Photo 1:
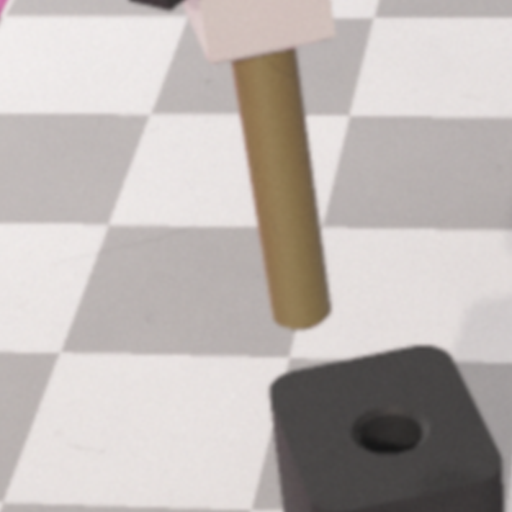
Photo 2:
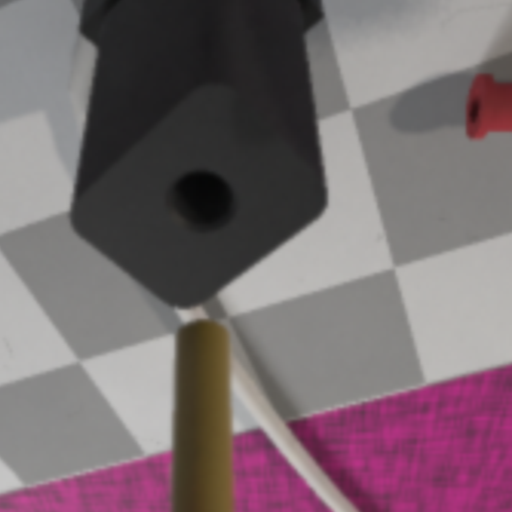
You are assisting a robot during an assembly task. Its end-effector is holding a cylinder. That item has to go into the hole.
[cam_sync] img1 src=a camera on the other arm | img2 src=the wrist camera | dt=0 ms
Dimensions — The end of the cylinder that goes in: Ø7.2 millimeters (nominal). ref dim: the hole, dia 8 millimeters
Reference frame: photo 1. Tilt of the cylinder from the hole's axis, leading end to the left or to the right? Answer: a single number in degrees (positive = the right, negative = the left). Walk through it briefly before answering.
Leading end at (302, 316)
30 mm back along its center line: (267, 82)
If it were straight, that would be at (278, 84)
The difference has a component of 10.2 px to the left
At about 9.31 px/mm, that's 10.2 / 9.31 = 1.1 mm
Its rear end leans asin(1.1 / 30) = 2° that way, so its leading end points to the right
Final answer: 2

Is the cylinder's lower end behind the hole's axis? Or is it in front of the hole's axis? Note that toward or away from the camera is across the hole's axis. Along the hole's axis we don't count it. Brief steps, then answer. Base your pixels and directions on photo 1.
Photo 1: leading end at (302, 316), hole at (390, 429)
Photo 2: leading end at (202, 335), hole at (202, 201)
Let g be the gap along the axis, d the offset away from photo 1's camera, and s the offset to the right in photo 1
s ≈ -9.2 mm
In photo 1 it looks 13.9 mm out along the axis: 0.79 g + 0.61 d + 0.01 s = 13.9
In photo 2 it looks 0.2 mm across the axis (right is positive): -0.84 d - 0.54 s = 0.2
Solving: g = 13.3 mm, d = 5.7 mm
Final answer: Behind

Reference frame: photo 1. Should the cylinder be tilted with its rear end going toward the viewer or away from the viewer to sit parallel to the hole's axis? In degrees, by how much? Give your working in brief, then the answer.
If it were straight, the cylinder would be seen about 55° from end-on
It's seen about 57° from end-on
Its rear end leans 57 - 55 = 2° away from the viewer, so its leading end points toward the viewer
Final answer: Toward, 2°

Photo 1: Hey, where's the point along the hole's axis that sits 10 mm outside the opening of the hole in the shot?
(385, 361)

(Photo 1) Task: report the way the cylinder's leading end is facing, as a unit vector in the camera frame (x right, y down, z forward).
[0.09, 0.72, 0.69]

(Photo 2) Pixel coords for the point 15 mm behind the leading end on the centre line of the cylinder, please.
(202, 426)

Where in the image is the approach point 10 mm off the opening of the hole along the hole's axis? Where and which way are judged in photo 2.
(201, 250)

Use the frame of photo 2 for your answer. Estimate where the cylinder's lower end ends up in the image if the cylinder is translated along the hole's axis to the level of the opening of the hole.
(203, 269)

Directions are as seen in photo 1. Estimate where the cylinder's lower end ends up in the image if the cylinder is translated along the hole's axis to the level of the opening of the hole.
(312, 407)
